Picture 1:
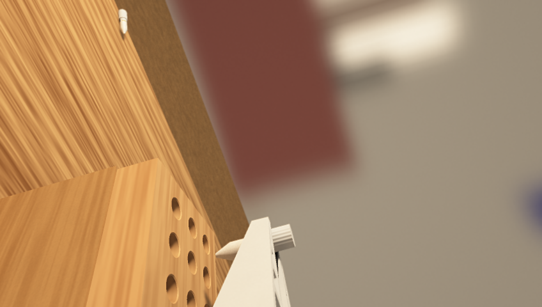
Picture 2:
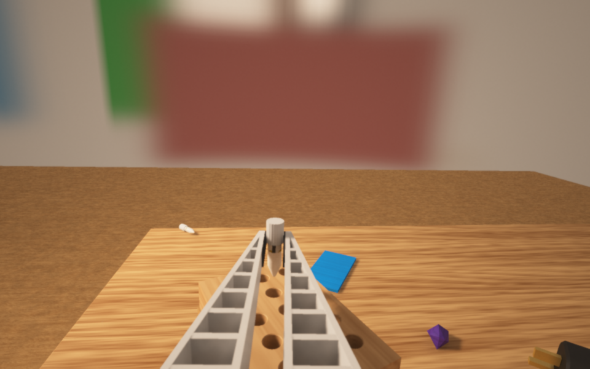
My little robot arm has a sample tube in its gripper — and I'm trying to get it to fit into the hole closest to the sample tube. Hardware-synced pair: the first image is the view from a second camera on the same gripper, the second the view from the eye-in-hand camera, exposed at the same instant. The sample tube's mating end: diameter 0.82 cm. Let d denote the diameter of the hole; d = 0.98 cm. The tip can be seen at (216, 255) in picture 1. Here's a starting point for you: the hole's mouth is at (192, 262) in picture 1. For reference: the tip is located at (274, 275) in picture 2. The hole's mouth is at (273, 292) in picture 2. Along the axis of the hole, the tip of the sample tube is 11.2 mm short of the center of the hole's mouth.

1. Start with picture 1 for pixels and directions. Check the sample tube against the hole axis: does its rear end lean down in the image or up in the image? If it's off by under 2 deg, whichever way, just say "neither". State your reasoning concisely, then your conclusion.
Tip at (216, 255)
30 mm back along its center line: (279, 238)
If it were straight, that would be at (279, 238)
The difference has a component of 0.0 px down in the image
At about 2.31 px/mm, that's 0.0 / 2.31 = 0.0 mm
Its rear end leans asin(0.0 / 30) = 0° that way
Final answer: neither
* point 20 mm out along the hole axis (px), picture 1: (234, 251)
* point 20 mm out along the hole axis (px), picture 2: (274, 263)
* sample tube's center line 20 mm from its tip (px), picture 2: (274, 245)
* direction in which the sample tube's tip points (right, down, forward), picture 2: [-0.04, 0.96, 0.27]
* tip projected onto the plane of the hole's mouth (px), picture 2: (273, 291)
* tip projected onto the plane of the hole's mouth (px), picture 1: (192, 261)
